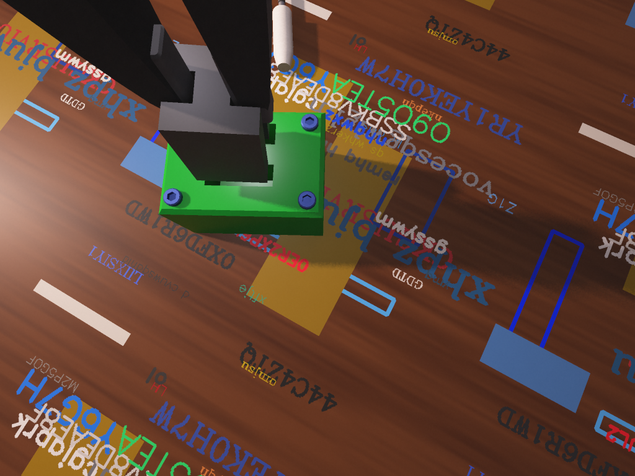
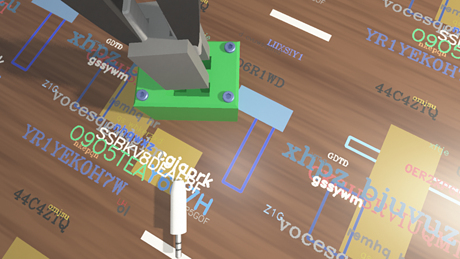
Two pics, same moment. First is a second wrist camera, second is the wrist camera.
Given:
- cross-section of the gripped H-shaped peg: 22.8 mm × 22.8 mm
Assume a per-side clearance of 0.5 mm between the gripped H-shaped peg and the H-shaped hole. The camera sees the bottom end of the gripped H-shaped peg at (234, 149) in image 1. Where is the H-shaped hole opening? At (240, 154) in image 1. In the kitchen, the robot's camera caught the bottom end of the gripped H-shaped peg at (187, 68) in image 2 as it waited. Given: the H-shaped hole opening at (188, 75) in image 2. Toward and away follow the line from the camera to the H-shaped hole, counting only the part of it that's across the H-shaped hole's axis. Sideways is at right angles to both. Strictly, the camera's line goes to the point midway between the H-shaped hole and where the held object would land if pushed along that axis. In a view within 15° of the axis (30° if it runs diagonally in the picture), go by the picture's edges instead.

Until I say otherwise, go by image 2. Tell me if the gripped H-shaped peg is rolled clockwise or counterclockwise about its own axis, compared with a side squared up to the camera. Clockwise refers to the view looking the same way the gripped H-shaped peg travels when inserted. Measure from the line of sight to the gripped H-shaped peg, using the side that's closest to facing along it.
clockwise
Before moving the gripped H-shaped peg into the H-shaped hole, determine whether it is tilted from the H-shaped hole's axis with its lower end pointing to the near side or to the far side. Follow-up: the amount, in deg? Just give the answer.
near side, 3 degrees
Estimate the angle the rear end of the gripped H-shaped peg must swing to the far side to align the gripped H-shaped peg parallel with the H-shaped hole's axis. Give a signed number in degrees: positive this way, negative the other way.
-3
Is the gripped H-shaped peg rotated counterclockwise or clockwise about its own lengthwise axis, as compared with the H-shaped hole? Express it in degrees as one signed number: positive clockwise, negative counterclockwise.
-1
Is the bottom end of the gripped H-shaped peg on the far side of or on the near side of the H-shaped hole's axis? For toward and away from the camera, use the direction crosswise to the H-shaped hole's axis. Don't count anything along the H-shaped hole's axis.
far side
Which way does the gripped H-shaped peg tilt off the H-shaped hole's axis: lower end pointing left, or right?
right
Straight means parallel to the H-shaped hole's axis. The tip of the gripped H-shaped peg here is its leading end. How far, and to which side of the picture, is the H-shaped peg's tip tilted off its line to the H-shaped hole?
6° to the right
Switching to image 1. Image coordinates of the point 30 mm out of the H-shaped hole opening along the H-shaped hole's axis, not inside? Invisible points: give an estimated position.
(211, 103)
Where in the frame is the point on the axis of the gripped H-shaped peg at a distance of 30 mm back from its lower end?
(214, 94)
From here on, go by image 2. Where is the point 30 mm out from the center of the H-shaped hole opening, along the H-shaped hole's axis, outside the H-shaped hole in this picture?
(172, 42)
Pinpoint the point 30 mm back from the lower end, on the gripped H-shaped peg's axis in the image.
(161, 30)
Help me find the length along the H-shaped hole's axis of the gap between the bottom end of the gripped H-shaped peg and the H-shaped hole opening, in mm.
6 mm
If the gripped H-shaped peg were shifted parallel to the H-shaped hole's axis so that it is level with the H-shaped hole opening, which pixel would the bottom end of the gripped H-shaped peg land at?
(190, 73)
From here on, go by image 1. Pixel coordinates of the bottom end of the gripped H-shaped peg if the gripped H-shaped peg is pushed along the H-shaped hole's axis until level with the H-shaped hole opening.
(238, 157)
